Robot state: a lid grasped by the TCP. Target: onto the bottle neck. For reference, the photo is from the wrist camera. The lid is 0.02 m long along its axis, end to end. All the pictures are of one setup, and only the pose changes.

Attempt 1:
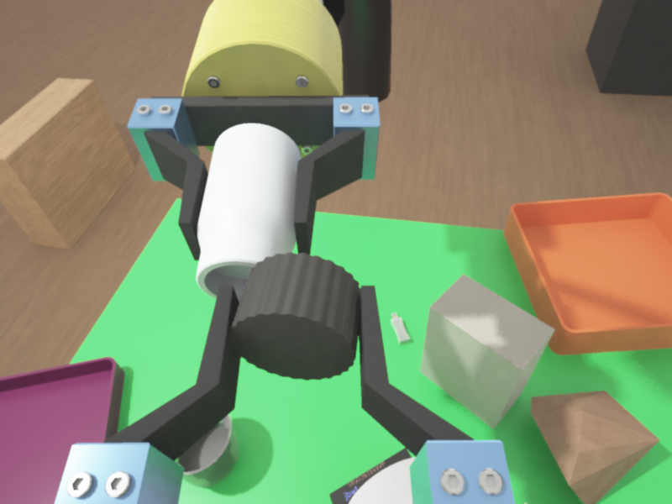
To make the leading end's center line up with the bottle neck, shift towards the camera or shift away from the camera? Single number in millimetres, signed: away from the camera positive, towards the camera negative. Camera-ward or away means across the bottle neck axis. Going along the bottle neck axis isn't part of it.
5
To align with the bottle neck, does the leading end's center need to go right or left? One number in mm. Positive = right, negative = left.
-20
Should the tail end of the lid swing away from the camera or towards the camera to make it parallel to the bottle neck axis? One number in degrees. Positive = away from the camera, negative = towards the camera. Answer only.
5
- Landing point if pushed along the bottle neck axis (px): [305, 282]
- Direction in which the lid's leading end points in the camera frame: [0.13, -0.74, 0.66]

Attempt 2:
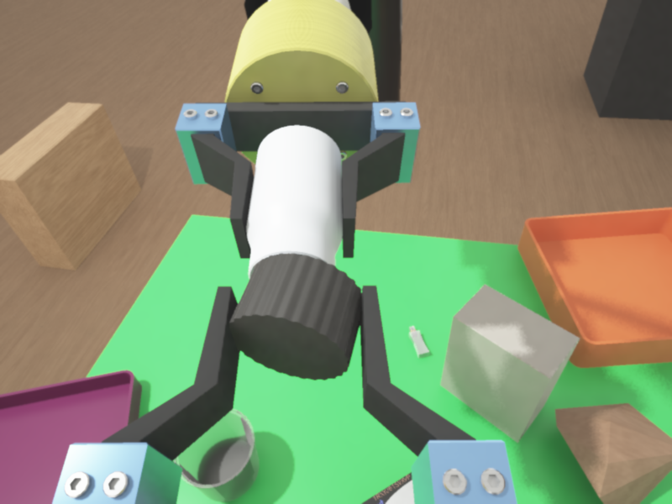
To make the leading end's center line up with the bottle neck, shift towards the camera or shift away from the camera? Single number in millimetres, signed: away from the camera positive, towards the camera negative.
3
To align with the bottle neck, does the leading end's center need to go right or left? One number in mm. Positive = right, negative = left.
-5
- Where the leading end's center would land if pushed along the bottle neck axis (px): [309, 274]
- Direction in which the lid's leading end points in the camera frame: [0.25, -0.75, 0.61]

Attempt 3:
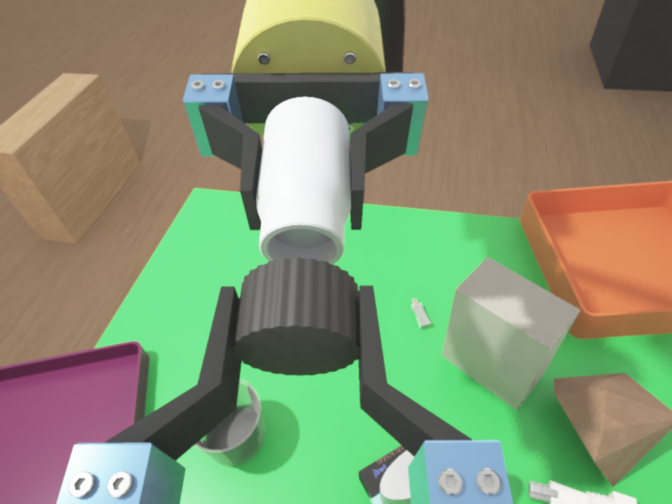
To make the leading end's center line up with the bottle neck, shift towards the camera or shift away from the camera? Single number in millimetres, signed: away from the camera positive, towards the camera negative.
0
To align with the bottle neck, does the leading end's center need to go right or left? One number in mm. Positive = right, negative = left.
0
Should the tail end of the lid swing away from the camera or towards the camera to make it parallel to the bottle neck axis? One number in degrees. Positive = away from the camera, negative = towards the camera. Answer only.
0
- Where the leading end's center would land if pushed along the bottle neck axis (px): [302, 250]
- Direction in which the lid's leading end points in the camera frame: [-0.01, -0.82, 0.57]

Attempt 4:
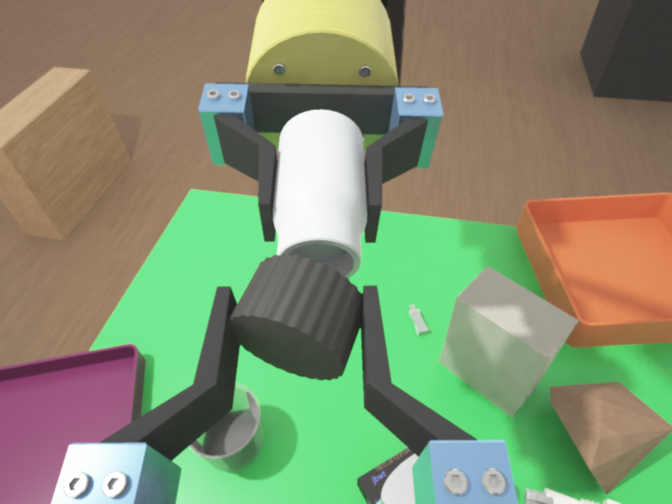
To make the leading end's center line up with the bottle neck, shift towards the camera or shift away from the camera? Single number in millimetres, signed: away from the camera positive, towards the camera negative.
3
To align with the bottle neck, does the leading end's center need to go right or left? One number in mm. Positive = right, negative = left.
2
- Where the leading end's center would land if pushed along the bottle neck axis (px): [312, 259]
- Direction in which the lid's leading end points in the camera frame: [0.34, -0.77, 0.55]

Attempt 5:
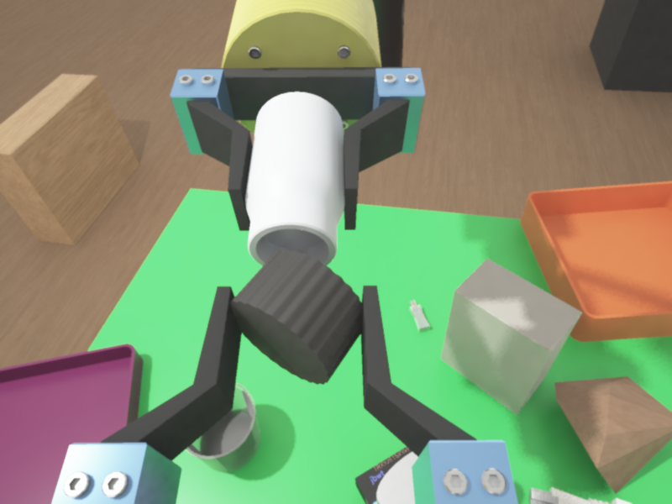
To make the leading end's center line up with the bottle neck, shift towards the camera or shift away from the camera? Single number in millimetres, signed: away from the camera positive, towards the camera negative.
-5
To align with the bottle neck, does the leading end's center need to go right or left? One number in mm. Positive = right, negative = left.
-8
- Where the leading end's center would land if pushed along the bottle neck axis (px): [318, 260]
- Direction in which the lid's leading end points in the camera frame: [0.55, -0.68, 0.49]
